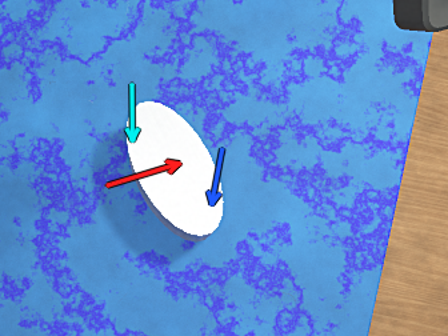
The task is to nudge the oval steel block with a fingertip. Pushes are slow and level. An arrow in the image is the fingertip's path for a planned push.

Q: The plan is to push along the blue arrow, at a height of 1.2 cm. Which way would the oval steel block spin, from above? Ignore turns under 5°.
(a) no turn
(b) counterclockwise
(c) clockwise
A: c
